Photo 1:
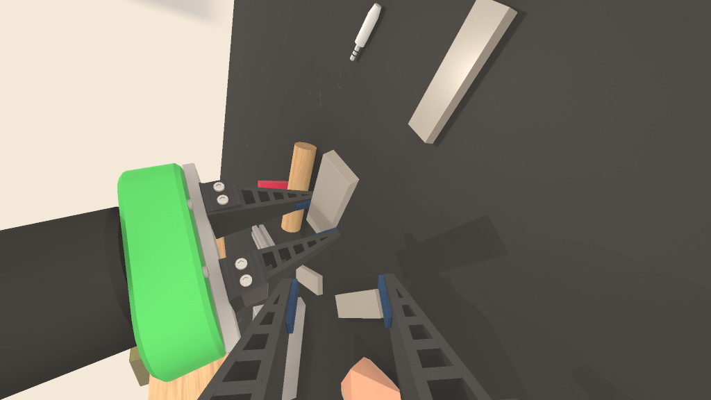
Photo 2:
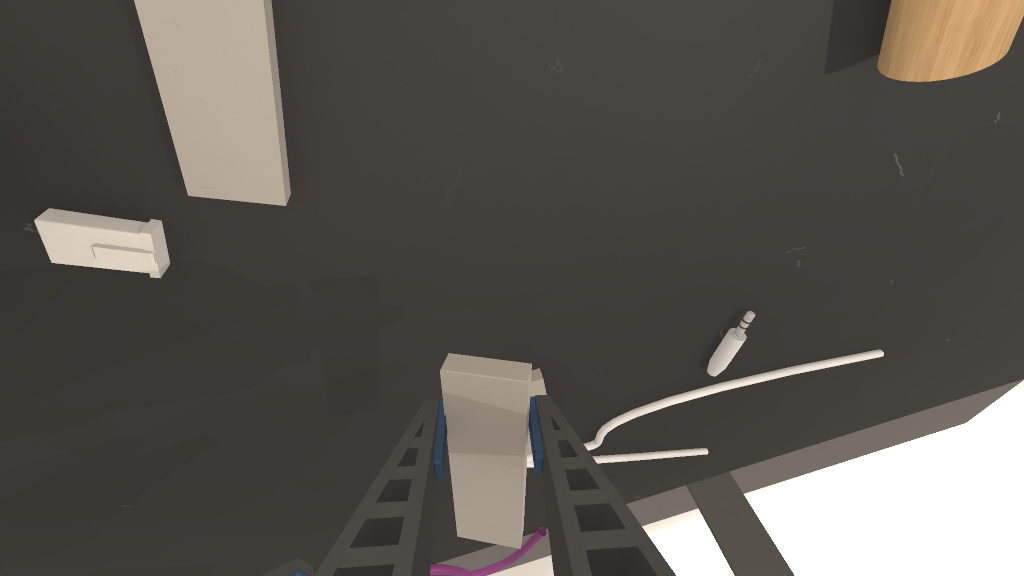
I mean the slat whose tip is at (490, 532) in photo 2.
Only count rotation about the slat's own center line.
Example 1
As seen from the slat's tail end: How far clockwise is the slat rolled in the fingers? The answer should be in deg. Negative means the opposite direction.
+14
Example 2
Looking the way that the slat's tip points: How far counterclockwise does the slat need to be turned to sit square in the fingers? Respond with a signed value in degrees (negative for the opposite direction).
+14
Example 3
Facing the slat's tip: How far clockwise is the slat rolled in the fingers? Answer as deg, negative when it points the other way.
-14
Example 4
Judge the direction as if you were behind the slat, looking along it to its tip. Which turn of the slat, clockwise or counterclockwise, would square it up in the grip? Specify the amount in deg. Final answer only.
14° counterclockwise
